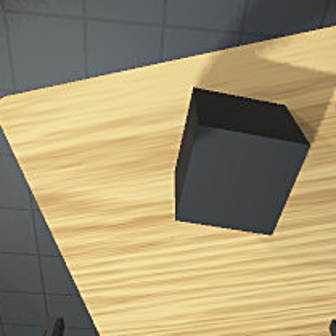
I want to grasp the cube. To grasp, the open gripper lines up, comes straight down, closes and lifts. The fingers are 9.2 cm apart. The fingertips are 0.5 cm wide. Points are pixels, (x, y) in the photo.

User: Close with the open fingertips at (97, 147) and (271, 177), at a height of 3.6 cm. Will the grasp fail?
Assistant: Yes.
